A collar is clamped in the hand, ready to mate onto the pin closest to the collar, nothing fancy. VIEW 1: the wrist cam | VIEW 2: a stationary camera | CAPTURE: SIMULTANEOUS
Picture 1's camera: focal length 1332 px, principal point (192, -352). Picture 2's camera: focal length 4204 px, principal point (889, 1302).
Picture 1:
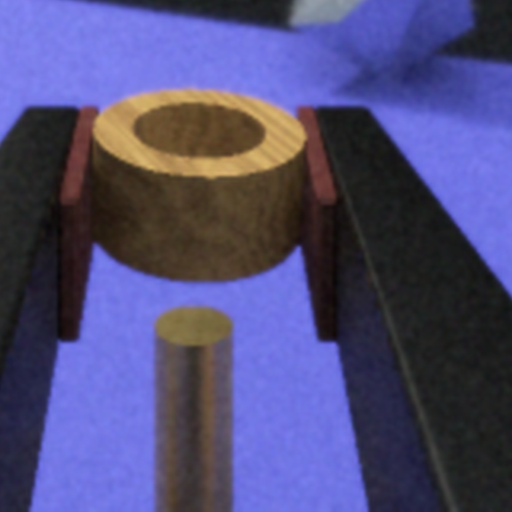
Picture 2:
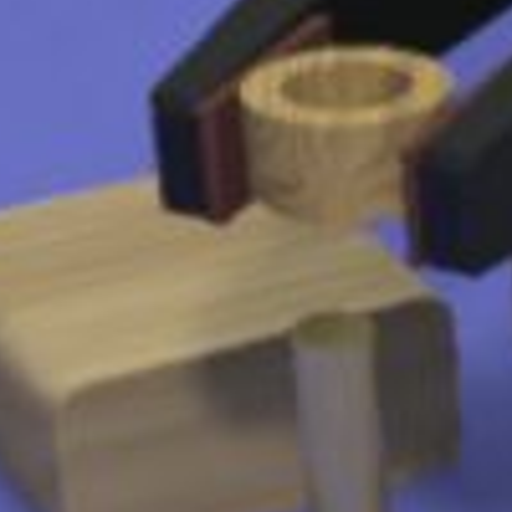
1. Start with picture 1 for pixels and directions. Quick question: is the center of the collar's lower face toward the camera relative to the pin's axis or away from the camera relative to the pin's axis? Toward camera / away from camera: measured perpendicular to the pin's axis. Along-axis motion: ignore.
Toward

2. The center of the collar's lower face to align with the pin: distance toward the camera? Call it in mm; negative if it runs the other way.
-7

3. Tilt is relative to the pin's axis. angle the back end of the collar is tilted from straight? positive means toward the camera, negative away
+3°

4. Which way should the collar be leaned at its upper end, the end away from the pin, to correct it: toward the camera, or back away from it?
Back away from it

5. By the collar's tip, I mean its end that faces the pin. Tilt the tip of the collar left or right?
Right
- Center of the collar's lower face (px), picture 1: (195, 229)
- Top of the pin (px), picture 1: (193, 324)
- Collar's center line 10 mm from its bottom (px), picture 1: (199, 135)
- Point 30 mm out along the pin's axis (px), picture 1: (193, 51)
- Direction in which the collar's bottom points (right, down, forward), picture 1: [-0.04, 1.00, 0.05]
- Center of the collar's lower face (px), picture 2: (355, 184)
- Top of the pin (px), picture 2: (333, 329)
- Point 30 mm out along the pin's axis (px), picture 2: (311, 61)
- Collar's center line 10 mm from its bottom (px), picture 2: (347, 92)
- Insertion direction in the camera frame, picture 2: [-0.01, 0.76, 0.65]
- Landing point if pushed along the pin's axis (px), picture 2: (364, 301)
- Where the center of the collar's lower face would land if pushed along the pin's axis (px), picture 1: (195, 359)
